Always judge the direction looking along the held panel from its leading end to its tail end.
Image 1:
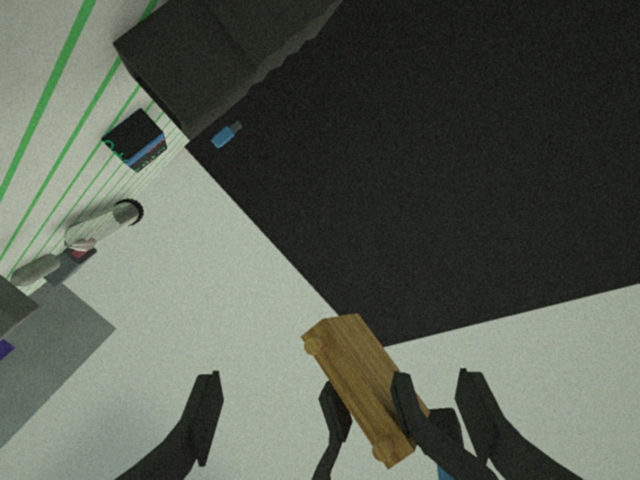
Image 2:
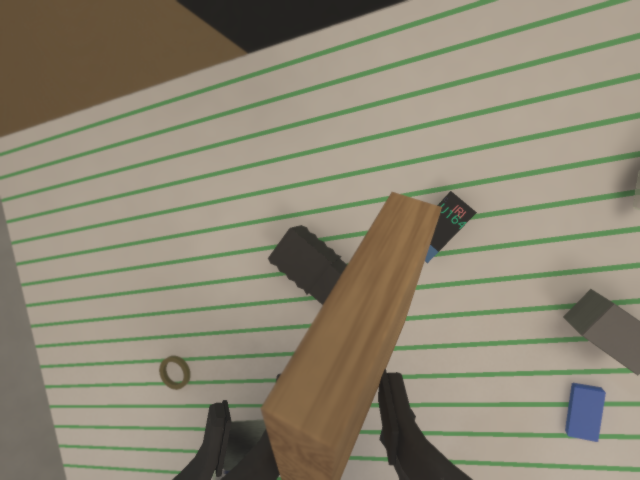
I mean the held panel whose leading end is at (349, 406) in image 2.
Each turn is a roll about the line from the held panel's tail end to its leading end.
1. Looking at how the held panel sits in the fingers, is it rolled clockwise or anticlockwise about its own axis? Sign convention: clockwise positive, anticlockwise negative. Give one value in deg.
-27
